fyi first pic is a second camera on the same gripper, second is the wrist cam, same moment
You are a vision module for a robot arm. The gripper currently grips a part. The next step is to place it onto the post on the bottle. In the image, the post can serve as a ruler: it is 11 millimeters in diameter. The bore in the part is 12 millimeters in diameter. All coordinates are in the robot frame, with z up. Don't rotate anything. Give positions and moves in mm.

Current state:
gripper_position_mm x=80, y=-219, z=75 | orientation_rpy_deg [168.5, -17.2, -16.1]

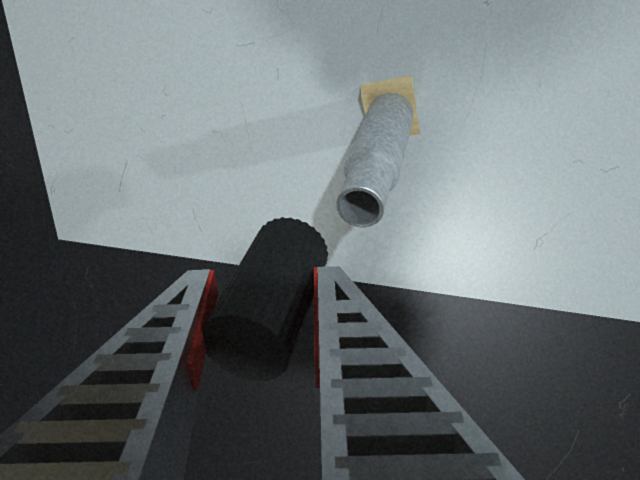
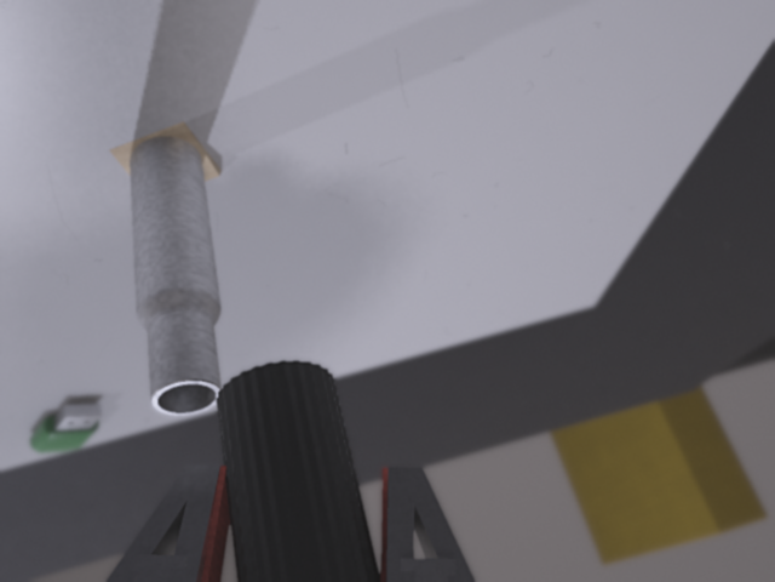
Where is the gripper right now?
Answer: x=80, y=-219, z=75
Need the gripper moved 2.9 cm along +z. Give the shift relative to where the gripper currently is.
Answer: x=0, y=0, z=29
